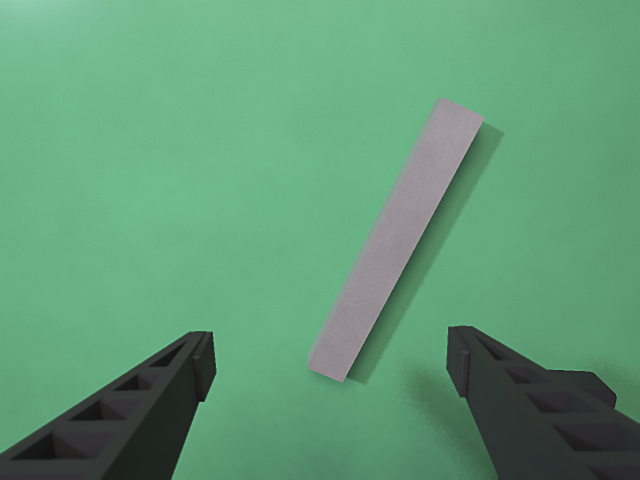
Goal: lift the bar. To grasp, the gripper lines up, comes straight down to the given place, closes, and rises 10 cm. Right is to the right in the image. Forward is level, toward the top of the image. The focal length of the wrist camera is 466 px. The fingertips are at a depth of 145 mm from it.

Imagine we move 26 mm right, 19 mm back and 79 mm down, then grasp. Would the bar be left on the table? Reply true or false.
false

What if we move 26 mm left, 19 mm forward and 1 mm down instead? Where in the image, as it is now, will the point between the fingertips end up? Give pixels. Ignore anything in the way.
[246, 290]

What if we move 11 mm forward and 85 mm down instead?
[328, 243]

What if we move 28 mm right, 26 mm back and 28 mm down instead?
[402, 375]

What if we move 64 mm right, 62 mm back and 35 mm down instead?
[482, 443]

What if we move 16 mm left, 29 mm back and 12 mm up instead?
[278, 456]

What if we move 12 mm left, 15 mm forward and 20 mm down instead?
[295, 280]

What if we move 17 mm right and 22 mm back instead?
[382, 410]

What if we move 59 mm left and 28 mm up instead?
[97, 402]
